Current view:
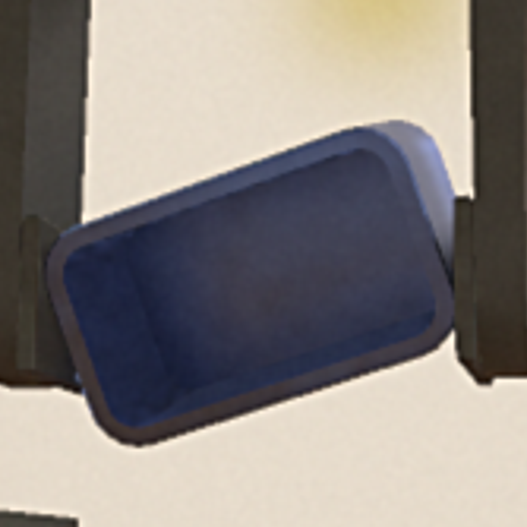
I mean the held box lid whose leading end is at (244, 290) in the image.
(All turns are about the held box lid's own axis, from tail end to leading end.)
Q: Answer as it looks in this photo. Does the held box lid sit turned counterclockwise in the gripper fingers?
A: Yes
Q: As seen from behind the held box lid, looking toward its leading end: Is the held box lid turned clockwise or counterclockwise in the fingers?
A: Clockwise
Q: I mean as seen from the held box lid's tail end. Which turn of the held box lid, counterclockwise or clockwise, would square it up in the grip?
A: Counterclockwise
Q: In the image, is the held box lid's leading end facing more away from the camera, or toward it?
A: Toward
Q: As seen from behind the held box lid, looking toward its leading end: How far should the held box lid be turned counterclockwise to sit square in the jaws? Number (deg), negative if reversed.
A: 17
